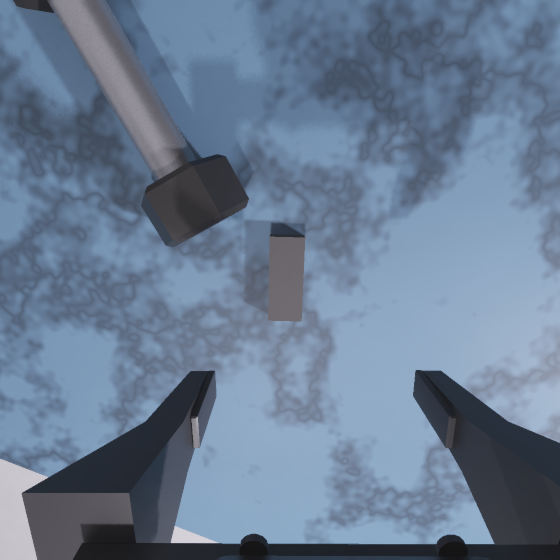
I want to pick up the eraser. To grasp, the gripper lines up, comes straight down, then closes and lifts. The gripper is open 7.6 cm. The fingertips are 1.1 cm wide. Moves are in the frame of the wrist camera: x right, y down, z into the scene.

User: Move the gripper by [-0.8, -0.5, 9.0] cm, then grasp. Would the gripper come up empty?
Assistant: Yes
